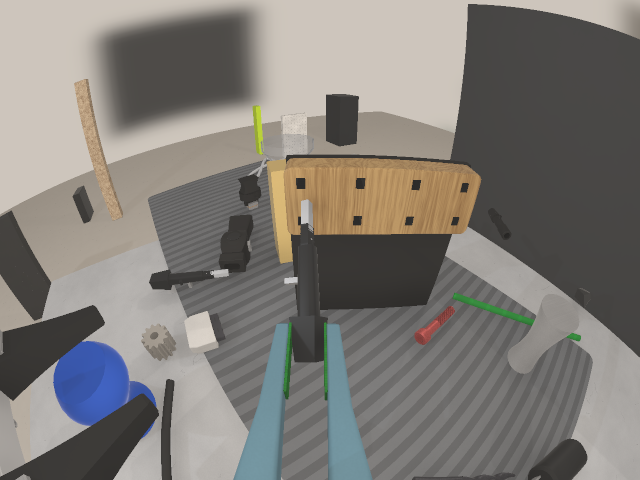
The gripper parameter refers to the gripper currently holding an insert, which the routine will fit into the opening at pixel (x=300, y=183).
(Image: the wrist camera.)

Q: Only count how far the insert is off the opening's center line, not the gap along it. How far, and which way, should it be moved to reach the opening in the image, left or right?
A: 4 mm left

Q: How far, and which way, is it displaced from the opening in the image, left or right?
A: 4 mm right

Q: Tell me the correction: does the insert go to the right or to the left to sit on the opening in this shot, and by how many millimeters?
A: To the left, 4 millimeters

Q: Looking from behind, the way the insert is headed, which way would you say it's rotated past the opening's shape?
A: Counterclockwise.

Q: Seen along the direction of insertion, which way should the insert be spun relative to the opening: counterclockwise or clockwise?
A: It should be spun clockwise.

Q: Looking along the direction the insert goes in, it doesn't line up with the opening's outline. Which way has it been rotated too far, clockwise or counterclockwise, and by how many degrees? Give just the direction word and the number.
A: counterclockwise 23

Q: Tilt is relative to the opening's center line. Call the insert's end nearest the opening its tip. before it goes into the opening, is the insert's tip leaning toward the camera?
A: yes

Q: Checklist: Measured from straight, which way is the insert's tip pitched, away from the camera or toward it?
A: The tip is pitched 33° toward the camera.

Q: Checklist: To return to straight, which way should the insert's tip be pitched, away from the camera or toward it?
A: The tip should be pitched 33° away from the camera.

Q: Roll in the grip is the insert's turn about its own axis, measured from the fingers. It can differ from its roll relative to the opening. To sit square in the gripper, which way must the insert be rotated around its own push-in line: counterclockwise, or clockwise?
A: It must be rotated clockwise, by 23 degrees.

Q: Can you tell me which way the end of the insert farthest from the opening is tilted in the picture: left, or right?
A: Right

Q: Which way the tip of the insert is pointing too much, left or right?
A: It points too much to the left.

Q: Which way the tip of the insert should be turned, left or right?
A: It should be turned to the right.

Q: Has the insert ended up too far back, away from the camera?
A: Yes

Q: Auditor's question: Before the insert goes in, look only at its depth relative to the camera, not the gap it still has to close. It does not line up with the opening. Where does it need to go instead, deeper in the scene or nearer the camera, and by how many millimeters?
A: Nearer the camera, 10 mm

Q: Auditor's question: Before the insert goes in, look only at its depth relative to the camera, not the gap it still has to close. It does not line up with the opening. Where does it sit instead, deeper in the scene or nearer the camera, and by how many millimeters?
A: Deeper in the scene, 10 mm
